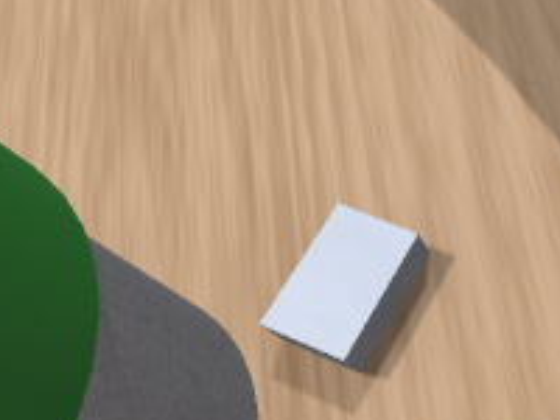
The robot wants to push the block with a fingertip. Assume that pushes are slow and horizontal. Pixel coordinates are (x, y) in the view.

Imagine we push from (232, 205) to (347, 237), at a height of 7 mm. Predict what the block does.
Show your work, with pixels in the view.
In the view, it goes mostly right.
The center of mass is at (349, 286).
The push's line passes above the center of mass.
Pushing right, above the center of mass, turns it clockwise.
Answer: It slides, and turns clockwise by about 15° (seen from above).
